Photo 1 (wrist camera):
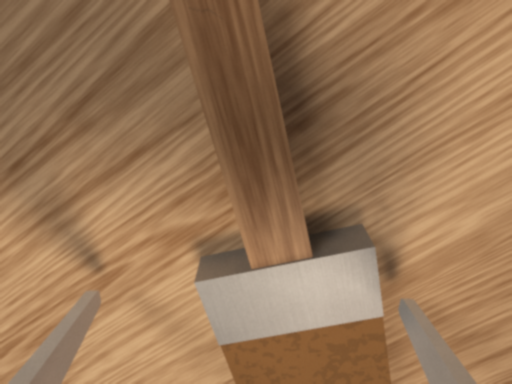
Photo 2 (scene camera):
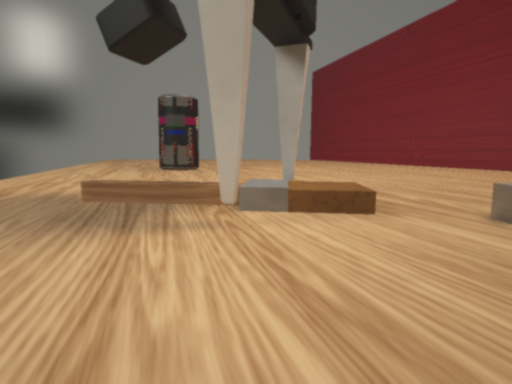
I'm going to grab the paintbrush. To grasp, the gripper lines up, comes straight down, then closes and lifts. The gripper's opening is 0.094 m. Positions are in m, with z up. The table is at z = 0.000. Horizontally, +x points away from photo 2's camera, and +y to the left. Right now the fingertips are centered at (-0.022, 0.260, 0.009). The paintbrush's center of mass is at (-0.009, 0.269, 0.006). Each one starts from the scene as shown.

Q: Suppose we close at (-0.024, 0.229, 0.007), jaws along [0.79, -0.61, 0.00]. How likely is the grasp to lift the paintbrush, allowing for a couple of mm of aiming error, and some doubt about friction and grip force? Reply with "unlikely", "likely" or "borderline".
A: borderline

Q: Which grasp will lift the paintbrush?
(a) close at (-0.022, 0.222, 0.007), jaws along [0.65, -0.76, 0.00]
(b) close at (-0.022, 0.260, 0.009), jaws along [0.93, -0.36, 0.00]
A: (b)

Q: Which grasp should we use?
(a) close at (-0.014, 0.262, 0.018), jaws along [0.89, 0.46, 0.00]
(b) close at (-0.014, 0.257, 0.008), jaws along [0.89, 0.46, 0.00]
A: (b)

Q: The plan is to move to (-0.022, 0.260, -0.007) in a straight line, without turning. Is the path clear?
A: No

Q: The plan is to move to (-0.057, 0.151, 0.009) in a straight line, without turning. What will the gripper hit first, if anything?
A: The paintbrush

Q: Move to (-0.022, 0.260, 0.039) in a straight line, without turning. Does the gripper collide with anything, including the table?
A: No

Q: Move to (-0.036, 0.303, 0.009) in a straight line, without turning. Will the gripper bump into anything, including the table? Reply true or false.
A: true
